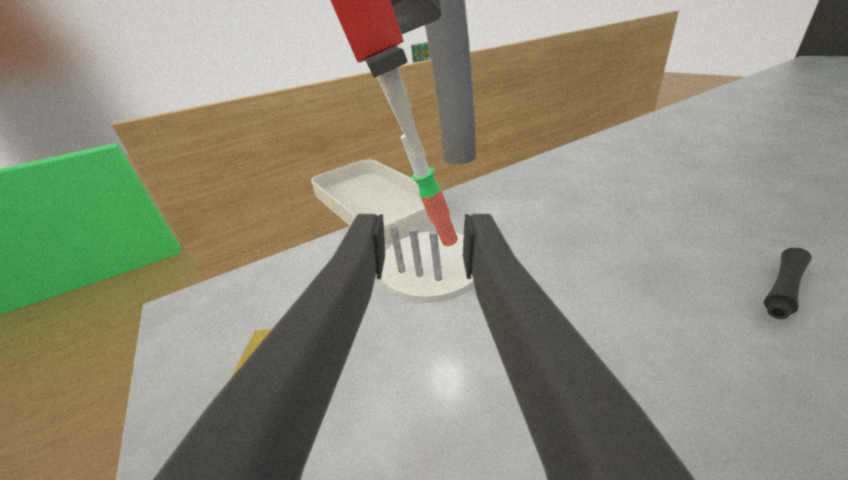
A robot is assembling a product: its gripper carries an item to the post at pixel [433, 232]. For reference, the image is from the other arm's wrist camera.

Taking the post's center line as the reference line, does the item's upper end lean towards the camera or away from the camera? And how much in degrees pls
towards, 1 degree
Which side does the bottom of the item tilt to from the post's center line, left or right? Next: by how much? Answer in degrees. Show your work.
Bottom at [450, 241]
50 mm back along its center line: [427, 186]
If it were straight, that would be at [445, 181]
The difference has a component of 17.6 px left
At about 1.44 px/mm, that's 17.6 / 1.44 = 12.2 mm
Its upper end leans asin(12.2 / 50) = 14° that way, so its bottom points right
=> right, 14 degrees
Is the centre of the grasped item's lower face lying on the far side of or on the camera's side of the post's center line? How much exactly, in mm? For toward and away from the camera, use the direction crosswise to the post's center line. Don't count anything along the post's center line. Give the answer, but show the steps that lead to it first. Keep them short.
Bottom at [450, 241], post at [433, 232]
Gap along the axis ≈ 2.9 mm
Pushed straight on, it lands at [450, 244]
Its miss has a component of 13.7 px towards the camera
Scale that way ≈ 0.68 px/mm
Offset = 13.7 / 0.68 = 20.1 mm
=> camera's side, 20.1 mm
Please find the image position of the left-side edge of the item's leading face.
[442, 243]
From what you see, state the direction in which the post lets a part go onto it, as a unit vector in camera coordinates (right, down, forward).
[0.11, 0.83, 0.55]
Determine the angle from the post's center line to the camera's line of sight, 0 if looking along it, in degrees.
58 degrees
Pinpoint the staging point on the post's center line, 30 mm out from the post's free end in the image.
[429, 199]
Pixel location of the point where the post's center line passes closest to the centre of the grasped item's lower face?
[432, 229]
